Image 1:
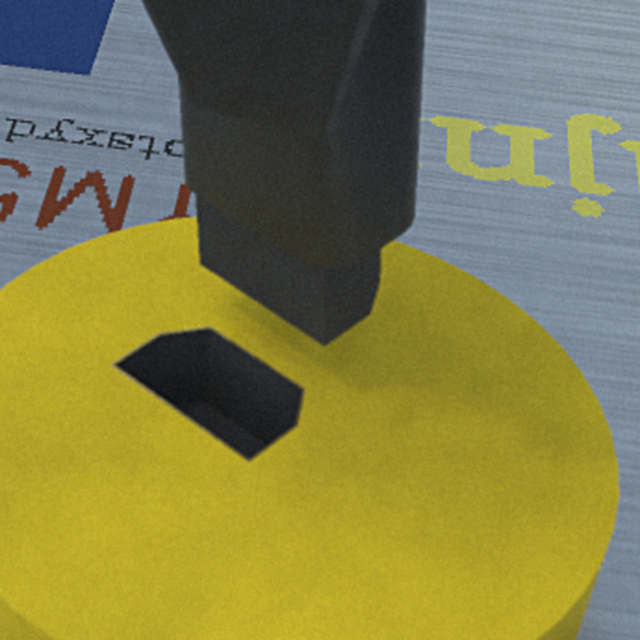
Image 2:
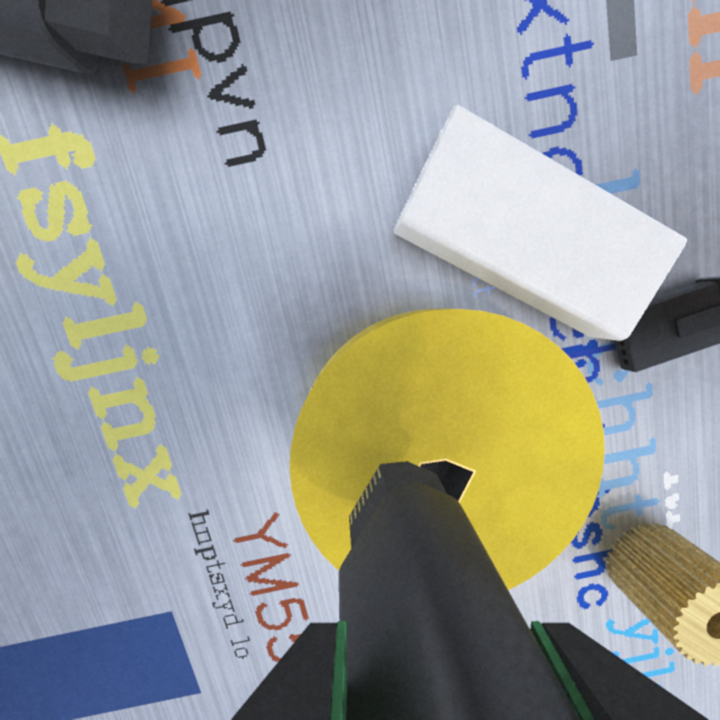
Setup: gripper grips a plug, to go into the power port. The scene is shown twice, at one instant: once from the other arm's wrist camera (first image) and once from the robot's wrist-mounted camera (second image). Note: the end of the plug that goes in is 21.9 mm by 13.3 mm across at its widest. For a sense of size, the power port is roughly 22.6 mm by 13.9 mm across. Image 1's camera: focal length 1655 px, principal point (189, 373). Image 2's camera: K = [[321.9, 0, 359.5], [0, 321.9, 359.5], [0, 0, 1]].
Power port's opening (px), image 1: (218, 384)
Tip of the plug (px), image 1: (298, 280)
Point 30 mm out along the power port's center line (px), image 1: (237, 186)
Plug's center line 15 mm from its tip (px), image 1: (297, 183)
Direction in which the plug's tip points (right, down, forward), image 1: [0.05, 0.72, 0.69]
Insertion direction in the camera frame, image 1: [-0.06, 0.74, 0.67]
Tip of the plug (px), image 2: (388, 499)
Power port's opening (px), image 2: (431, 498)
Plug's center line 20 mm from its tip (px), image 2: (407, 576)
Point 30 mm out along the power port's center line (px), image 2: (474, 599)
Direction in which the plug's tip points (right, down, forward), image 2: [-0.08, -0.26, 0.96]
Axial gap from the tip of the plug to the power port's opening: 8.9 mm
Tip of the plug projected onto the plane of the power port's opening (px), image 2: (384, 479)
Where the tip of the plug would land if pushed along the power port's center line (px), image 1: (291, 334)
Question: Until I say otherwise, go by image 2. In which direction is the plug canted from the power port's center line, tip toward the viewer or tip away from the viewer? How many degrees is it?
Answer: Toward, 6 degrees
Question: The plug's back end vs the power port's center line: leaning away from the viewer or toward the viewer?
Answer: Away
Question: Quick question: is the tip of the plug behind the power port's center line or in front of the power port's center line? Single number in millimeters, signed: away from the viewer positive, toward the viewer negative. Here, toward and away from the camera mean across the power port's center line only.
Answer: -9.1
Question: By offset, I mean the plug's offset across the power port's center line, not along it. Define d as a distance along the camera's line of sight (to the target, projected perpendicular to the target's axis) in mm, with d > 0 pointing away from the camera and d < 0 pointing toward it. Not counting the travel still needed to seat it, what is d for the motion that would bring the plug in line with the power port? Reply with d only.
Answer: 9.1
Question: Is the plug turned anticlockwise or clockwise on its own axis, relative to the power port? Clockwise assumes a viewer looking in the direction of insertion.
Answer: Clockwise
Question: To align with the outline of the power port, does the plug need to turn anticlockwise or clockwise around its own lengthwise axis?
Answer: Anticlockwise
